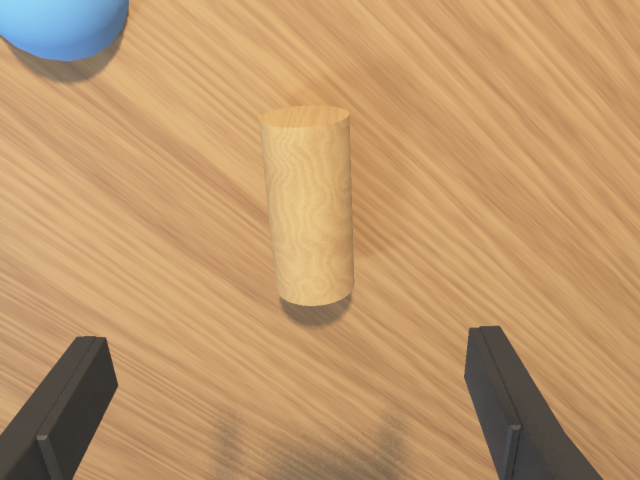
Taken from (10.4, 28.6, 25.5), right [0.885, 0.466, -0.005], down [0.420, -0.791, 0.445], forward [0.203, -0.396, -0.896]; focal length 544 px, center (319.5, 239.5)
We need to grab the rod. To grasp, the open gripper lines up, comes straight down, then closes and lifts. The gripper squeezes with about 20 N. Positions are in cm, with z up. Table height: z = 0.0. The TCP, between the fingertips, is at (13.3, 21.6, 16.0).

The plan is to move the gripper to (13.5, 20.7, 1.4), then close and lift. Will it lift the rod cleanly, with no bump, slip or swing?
Yes

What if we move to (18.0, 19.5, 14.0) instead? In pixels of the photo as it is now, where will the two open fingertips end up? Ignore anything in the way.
(274, 430) and (547, 424)

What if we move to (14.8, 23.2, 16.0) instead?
(207, 334) and (571, 325)

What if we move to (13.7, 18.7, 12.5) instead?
(135, 359) and (393, 353)

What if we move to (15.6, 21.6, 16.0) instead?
(210, 398) and (550, 390)

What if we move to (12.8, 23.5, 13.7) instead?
(149, 237) and (470, 228)

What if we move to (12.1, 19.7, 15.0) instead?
(57, 368) and (372, 361)

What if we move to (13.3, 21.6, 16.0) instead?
(113, 360) and (465, 351)
